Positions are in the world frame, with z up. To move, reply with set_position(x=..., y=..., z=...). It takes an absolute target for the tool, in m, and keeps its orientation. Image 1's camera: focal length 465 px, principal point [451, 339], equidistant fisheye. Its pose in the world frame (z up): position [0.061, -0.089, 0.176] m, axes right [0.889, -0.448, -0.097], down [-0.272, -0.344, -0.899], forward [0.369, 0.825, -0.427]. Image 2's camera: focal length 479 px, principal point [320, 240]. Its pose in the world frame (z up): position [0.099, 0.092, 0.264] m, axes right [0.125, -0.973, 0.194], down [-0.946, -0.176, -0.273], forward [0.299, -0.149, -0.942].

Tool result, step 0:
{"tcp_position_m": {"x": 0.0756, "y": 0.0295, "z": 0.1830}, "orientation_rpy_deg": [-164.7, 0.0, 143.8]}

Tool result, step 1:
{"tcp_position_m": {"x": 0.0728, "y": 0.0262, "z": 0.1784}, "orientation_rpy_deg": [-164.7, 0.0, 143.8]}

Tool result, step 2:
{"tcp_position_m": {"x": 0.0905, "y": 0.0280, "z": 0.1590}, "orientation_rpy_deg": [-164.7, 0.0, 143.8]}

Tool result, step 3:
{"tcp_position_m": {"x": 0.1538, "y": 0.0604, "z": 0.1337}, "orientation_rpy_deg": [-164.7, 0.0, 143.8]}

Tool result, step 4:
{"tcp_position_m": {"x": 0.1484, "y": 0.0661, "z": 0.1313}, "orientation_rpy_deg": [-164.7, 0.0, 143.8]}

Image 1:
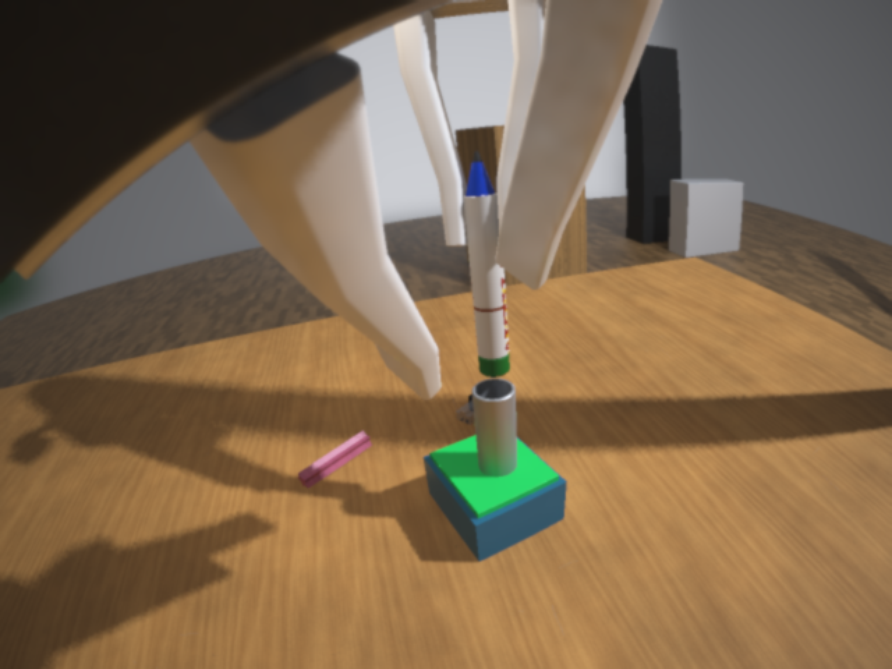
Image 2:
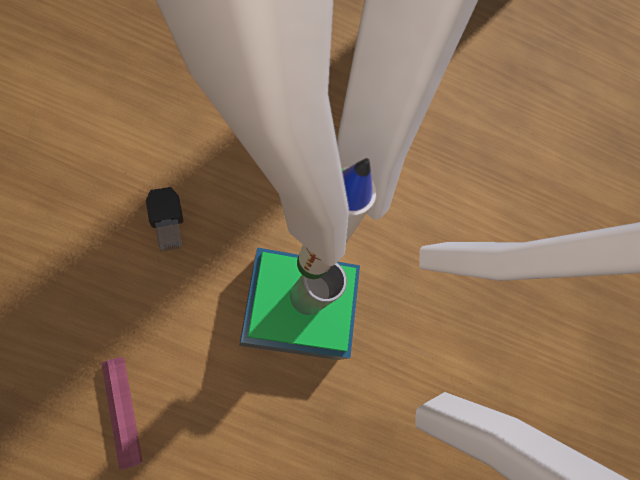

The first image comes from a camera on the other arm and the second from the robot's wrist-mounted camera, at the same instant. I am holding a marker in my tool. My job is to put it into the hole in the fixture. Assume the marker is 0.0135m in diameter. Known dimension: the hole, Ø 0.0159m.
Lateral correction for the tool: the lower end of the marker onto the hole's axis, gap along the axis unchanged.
set_position(x=0.1434, y=0.0593, z=0.1313)

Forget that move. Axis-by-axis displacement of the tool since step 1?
{"x": 0.0756, "y": 0.0399, "z": -0.0471}
